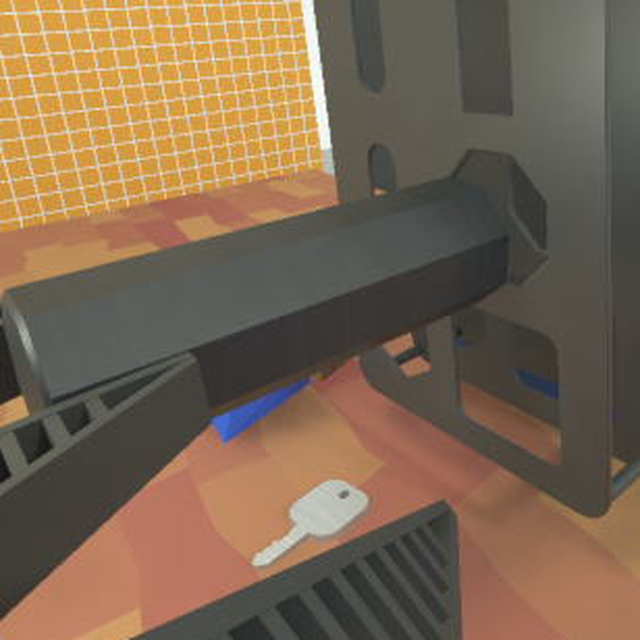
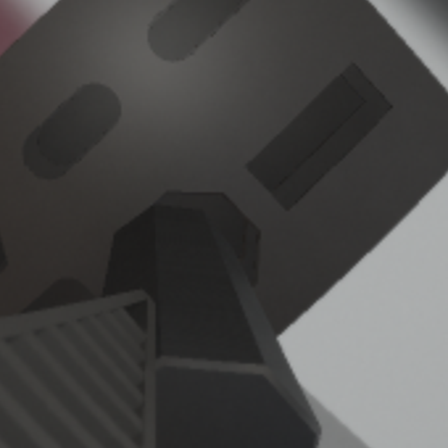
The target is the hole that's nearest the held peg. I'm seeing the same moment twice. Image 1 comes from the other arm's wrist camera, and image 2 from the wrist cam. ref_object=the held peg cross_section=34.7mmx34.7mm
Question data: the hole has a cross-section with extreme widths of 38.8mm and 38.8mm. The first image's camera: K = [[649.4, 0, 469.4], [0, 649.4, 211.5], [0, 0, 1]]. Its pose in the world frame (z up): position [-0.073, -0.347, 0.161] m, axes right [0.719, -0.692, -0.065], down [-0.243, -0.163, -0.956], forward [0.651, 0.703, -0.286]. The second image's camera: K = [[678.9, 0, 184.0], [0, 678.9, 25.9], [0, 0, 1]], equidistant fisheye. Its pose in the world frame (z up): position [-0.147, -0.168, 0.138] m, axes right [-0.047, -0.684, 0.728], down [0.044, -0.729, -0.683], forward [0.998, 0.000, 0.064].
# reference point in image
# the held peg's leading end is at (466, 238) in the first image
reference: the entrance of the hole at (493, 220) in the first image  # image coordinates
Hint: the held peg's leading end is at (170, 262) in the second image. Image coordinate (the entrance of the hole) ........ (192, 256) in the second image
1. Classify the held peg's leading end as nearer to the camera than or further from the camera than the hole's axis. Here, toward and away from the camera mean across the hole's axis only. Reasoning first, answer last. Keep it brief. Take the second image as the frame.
The second image: tip at (170, 262), hole at (192, 256)
The first image: tip at (466, 238), hole at (493, 220)
Let g be the gap along the axis, d the offset away from the second image's camera, and s the offset to the right in the second image
s ≈ -6.9 mm
In the second image it looks 0.5 mm out along the axis: 0.3 g + 0.95 d + 0.05 s = 0.5
In the first image it looks 9.1 mm out along the axis: 0.74 g - 0.34 d - 0.58 s = 9.1
Solving: g = 6.4 mm, d = -1.1 mm
Final answer: nearer

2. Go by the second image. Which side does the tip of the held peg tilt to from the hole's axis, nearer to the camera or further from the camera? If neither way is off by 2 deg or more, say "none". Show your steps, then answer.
Tip at (170, 262)
50 mm back along its center line: (177, 324)
If it were straight, that would be at (176, 328)
The difference has a component of 3.6 px nearer to the camera
At about 4.02 px/mm, that's 3.6 / 4.02 = 0.9 mm
Its rear end leans asin(0.9 / 50) = 1° that way, so its tip points further from the camera
Final answer: none
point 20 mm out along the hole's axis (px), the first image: (441, 238)
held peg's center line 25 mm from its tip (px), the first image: (398, 262)
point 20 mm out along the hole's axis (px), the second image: (196, 277)
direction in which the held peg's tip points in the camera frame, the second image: [-0.05, 0.06, 1.00]
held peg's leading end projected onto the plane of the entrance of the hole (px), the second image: (169, 256)
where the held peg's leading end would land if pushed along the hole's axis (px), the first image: (482, 233)
